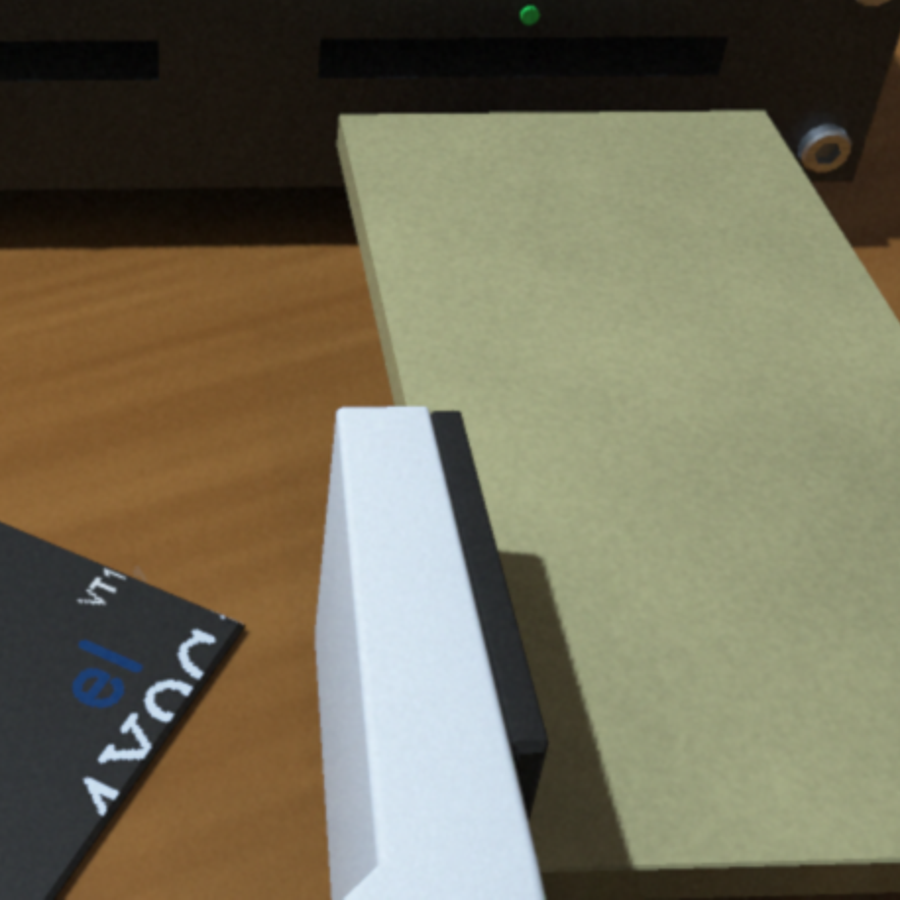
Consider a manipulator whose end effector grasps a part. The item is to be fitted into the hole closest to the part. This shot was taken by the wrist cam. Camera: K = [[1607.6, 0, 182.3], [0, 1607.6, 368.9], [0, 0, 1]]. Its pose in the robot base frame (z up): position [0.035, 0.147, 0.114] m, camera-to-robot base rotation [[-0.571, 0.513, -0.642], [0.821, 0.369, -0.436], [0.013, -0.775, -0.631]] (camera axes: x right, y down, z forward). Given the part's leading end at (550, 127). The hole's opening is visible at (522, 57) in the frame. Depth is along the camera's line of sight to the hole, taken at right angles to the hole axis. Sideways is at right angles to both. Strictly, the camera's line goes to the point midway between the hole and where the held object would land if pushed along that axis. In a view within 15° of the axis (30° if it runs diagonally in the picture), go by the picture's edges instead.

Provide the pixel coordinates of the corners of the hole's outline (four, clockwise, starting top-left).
(320, 38), (728, 35), (718, 75), (317, 78)
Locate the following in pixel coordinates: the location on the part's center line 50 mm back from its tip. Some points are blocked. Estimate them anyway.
(682, 438)
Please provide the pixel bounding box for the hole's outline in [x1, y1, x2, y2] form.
[317, 35, 728, 78]
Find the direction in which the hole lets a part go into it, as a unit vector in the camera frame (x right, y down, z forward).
[-0.04, -0.63, 0.77]
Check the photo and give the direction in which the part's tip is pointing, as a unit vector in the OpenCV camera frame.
[-0.04, -0.63, 0.78]
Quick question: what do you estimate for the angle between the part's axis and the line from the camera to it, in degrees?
34°
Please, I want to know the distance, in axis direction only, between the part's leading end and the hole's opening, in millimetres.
16 mm
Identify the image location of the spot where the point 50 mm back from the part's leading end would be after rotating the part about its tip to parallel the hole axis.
(681, 439)
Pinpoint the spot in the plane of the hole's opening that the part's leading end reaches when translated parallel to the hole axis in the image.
(519, 54)
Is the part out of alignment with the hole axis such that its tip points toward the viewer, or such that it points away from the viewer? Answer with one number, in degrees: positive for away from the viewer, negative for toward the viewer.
0
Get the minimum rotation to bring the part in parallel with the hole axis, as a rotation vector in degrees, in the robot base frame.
[0, 0, 0]
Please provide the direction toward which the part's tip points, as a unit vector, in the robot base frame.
[-0.80, -0.60, 0.00]
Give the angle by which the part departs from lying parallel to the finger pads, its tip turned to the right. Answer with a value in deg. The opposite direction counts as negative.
0
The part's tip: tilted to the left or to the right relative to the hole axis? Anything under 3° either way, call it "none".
none
